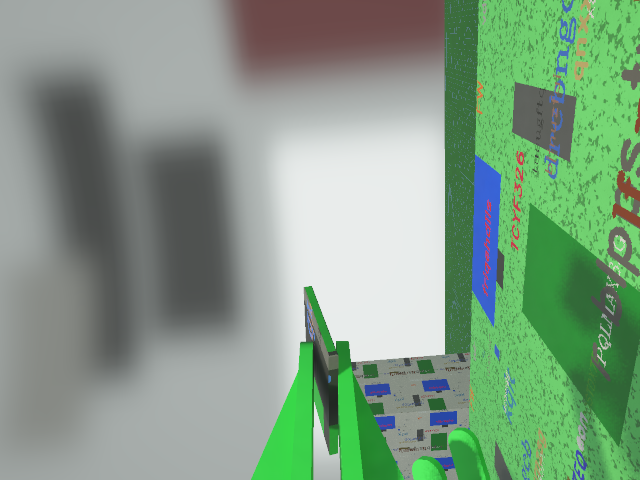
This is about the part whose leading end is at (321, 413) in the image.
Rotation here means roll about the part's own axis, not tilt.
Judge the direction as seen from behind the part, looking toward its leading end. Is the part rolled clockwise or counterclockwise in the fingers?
Counterclockwise
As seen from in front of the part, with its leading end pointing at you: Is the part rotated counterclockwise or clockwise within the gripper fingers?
Clockwise
